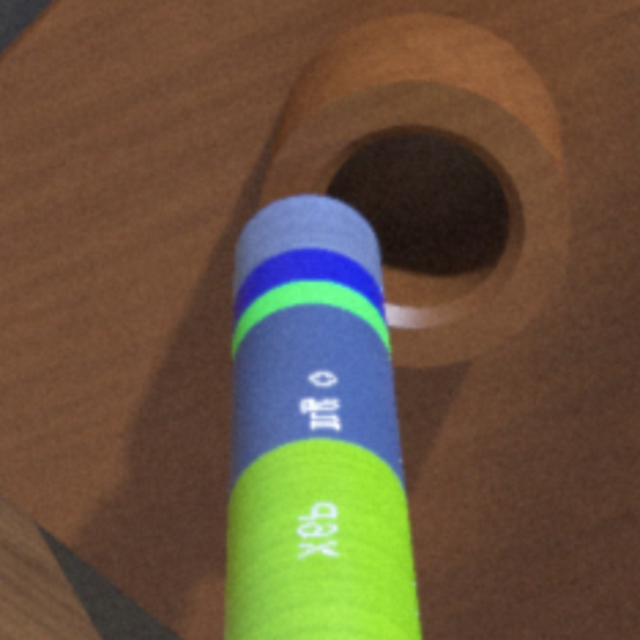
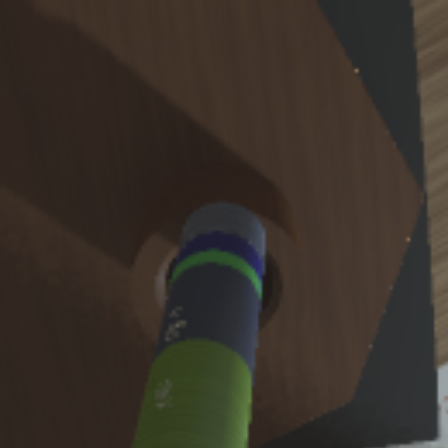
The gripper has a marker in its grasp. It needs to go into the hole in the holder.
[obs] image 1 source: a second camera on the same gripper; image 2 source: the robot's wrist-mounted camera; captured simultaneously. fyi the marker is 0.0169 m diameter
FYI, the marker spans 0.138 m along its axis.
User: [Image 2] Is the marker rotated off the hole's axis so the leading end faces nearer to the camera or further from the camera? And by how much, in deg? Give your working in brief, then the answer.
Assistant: If it were straight, the marker would be seen about 24° from end-on
It's seen about 28° from end-on
Its rear end leans 28 - 24 = 4° further from the camera, so its leading end points nearer to the camera
So: Nearer, 4°

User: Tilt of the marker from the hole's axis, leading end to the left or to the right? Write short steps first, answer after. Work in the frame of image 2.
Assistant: Leading end at (223, 237)
50 mm back along its center line: (201, 377)
If it were straight, that would be at (231, 360)
The difference has a component of 31.4 px to the left
At about 6.12 px/mm, that's 31.4 / 6.12 = 5.1 mm
Its rear end leans asin(5.1 / 50) = 6° that way, so its leading end points to the right
So: Right

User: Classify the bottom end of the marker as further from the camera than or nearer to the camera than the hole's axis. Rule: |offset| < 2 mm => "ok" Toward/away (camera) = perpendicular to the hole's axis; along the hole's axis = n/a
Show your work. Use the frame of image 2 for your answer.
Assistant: Image 2: leading end at (223, 237), hole at (219, 288)
Image 1: leading end at (307, 255), hole at (414, 228)
Let g be the gap along the axis, d the offset away from image 2's camera, and s the offset to the right in image 2
s ≈ 1.6 mm
In image 2 it looks -10.2 mm out along the axis: 0.44 g + 0.9 d - 0.01 s = -10.2
In image 1 it looks 4.0 mm out along the axis: 0.39 g - 0.33 d - 0.86 s = 4.0
Solving: g = 3.0 mm, d = -12.8 mm
So: Nearer

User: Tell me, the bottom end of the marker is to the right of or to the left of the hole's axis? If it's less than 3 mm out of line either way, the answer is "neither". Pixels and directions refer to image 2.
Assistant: neither
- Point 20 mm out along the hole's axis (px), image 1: (410, 300)
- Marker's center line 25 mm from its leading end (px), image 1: (311, 366)
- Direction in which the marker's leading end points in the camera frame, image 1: [-0.11, -0.48, 0.87]
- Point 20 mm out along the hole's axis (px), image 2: (221, 334)
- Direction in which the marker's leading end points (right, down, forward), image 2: [0.06, -0.45, 0.89]
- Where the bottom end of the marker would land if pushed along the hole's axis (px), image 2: (223, 232)
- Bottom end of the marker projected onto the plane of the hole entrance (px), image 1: (309, 246)
